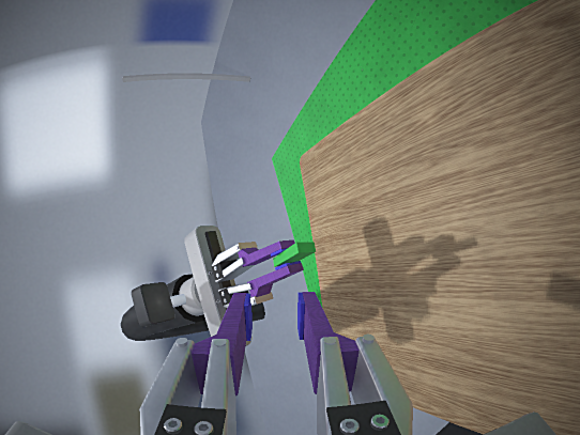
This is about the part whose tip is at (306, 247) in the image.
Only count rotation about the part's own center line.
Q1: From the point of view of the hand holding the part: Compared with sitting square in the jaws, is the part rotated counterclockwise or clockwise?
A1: Counterclockwise
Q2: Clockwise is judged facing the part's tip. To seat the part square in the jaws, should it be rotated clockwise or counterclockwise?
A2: Counterclockwise
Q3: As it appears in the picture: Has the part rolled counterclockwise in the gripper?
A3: No
